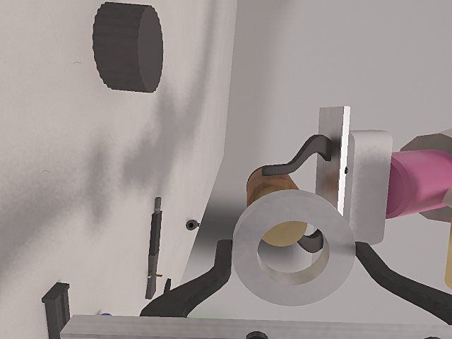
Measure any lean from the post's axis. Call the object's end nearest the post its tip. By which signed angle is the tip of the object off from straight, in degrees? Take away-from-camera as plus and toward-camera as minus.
-5°

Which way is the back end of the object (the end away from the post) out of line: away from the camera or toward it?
Away from the camera
